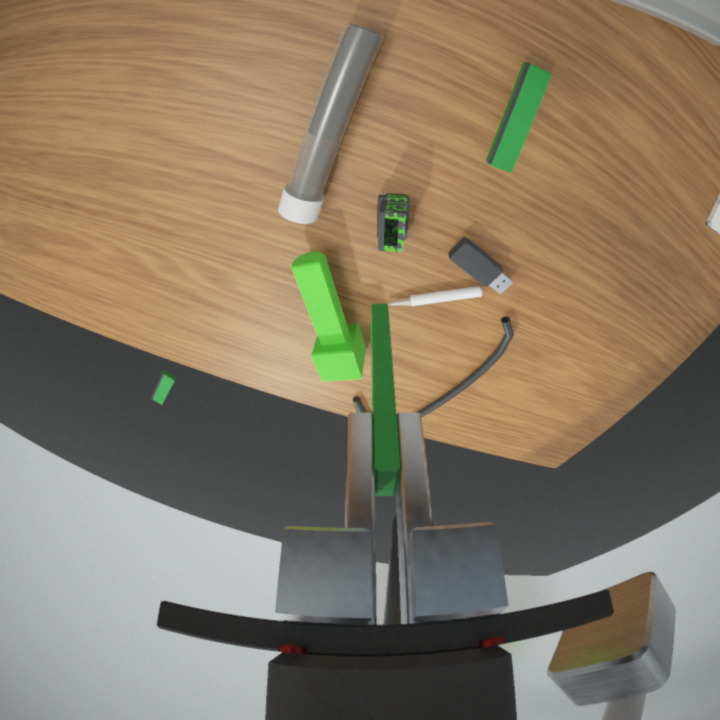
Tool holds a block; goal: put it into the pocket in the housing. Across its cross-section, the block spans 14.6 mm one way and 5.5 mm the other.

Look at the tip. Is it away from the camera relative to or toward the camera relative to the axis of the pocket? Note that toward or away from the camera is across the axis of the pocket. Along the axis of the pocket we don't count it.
toward
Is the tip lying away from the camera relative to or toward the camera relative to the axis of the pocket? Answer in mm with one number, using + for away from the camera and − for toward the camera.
-5
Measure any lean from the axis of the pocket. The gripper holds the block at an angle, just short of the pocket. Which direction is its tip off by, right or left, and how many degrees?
Left, 6 degrees
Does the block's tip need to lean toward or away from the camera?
It needs to lean toward the camera.
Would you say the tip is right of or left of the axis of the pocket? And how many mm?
left, 1 mm
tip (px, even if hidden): (379, 319)
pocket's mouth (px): (391, 232)
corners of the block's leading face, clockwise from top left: (373, 304), (385, 304), (384, 334), (373, 334)
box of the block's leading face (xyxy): [373, 304, 385, 334]
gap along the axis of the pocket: 79 mm
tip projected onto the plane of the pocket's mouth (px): (390, 224)
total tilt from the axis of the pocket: 6°
